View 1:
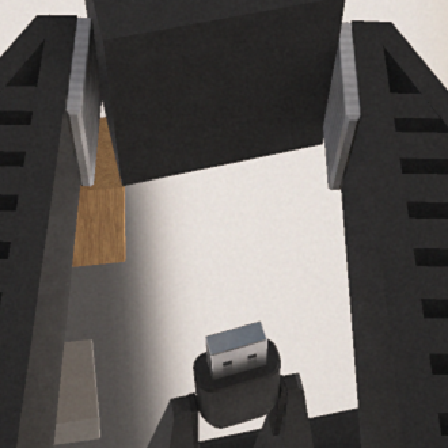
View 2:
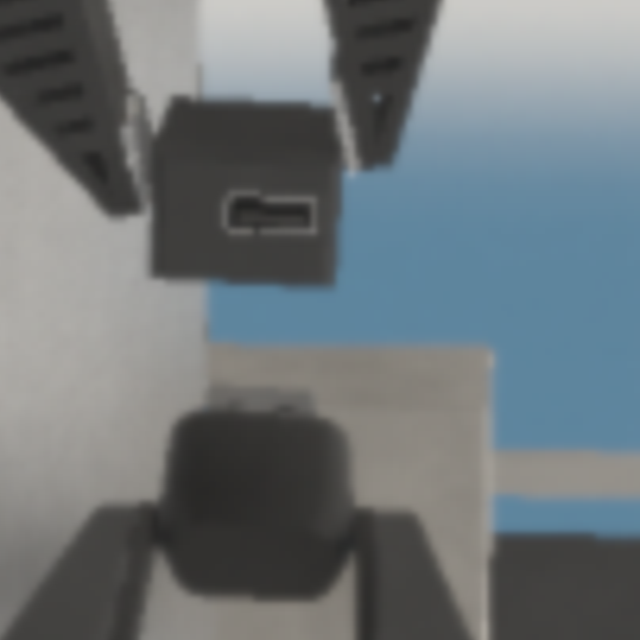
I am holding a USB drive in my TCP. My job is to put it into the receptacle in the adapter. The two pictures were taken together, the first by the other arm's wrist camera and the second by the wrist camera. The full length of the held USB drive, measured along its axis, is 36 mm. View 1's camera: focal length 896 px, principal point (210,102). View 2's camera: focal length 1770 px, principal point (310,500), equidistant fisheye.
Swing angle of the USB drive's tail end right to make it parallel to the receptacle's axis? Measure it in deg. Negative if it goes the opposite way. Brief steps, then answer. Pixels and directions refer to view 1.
Leading end at (236,337)
30 mm back along its center line: (237,396)
If it were straight, that would be at (233,396)
The difference has a component of 4.4 px right
At about 4.38 px/mm, that's 4.4 / 4.38 = 1.0 mm
Its tail end leans asin(1.0 / 30) = 2° that way, so its leading end points left
Final answer: -2
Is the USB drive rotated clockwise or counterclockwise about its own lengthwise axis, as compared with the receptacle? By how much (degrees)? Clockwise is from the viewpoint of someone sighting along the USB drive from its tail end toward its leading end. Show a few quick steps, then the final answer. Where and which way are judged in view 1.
Across its leading end, its midline runs from (207,345) to (264,329)
Matched to the receptacle, that would run from (207,345) to (264,330)
So it's rolled about 1° clockwise
Final answer: Clockwise, 1°
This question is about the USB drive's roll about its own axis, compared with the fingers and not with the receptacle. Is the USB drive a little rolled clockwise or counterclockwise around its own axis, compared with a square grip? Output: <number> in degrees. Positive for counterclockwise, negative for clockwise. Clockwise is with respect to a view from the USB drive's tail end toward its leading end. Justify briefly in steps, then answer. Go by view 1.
Across its leading end, its midline runs from (207,345) to (264,329)
Square in the fingers, that would run from (207,343) to (264,331)
So it's rolled about 4° clockwise
Final answer: -4
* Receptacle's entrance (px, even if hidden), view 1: (233,116)
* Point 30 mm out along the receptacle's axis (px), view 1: (230,229)
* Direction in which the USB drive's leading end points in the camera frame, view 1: [-0.03, -0.65, -0.76]
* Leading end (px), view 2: (260,404)
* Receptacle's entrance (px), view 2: (271,214)
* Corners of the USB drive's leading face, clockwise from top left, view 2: (206,382), (316,389), (313,427), (204,420)
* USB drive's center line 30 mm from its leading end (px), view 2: (255,533)
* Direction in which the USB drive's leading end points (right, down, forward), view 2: [-0.01, -0.45, 0.89]
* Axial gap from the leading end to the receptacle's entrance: 69.9 mm
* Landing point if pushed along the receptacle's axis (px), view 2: (283,208)
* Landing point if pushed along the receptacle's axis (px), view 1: (246,119)
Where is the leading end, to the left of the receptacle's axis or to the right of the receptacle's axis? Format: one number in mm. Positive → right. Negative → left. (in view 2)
1.5
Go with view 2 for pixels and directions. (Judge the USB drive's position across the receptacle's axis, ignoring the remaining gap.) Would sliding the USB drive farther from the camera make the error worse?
No
